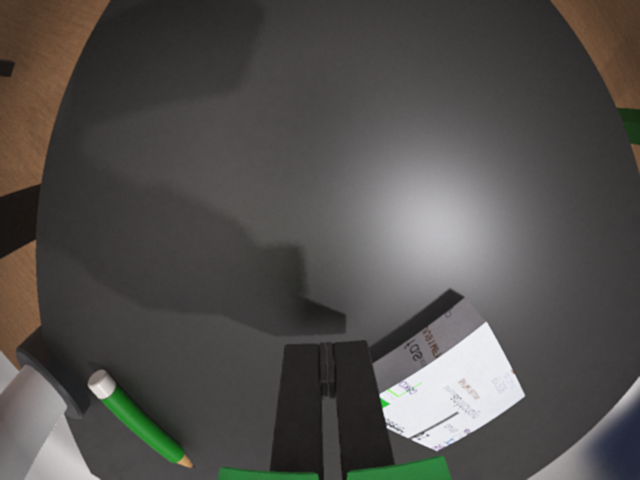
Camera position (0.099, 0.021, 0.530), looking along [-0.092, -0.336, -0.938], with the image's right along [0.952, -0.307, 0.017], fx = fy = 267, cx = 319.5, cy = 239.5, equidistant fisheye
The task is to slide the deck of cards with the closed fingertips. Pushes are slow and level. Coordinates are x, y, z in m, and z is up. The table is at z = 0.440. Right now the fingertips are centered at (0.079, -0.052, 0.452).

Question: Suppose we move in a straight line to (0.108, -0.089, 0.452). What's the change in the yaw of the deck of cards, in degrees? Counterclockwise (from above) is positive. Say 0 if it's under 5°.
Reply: 0

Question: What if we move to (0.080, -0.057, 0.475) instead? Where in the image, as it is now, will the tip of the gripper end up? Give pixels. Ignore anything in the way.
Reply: (335, 402)

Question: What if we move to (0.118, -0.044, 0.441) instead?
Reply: (410, 291)

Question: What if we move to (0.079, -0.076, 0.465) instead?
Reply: (344, 408)
